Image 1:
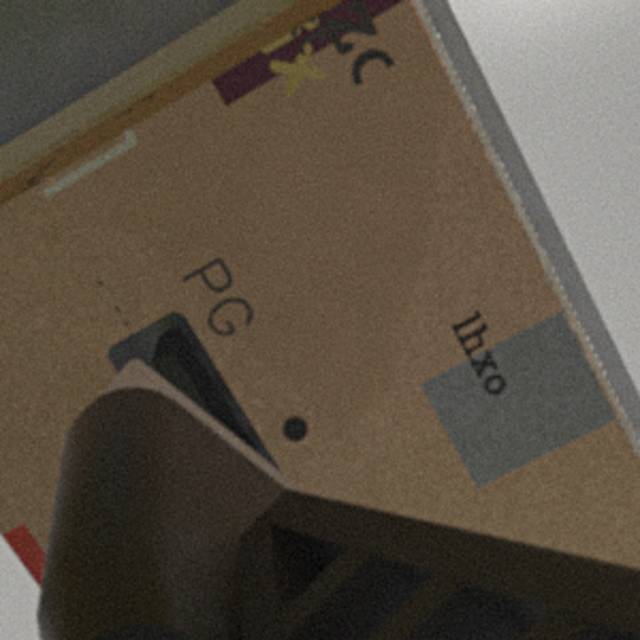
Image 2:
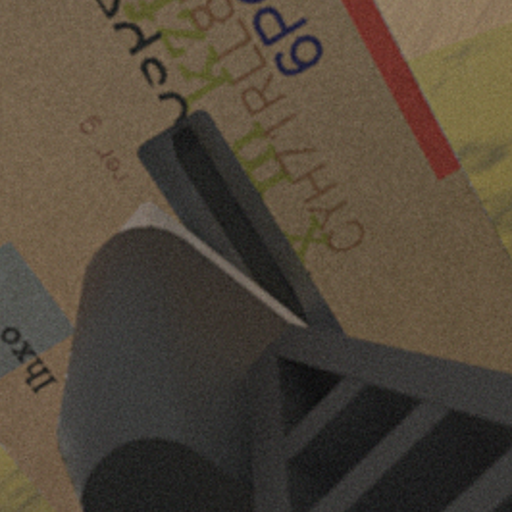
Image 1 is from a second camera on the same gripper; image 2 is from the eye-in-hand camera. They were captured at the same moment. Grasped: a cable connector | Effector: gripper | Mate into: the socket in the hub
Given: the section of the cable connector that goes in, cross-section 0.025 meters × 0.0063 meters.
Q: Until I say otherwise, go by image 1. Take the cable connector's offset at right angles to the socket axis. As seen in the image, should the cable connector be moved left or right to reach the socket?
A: Left
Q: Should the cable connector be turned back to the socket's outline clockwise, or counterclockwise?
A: clockwise
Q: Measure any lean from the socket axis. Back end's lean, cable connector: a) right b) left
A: a
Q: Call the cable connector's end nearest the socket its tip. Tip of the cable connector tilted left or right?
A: Left
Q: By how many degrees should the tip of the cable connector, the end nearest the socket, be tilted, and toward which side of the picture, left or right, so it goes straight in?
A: 4.5° to the right
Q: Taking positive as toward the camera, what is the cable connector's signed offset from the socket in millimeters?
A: +2.3 mm
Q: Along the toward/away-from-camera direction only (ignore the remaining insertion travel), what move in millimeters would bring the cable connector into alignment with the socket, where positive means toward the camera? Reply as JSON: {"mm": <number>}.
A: {"mm": -2.3}
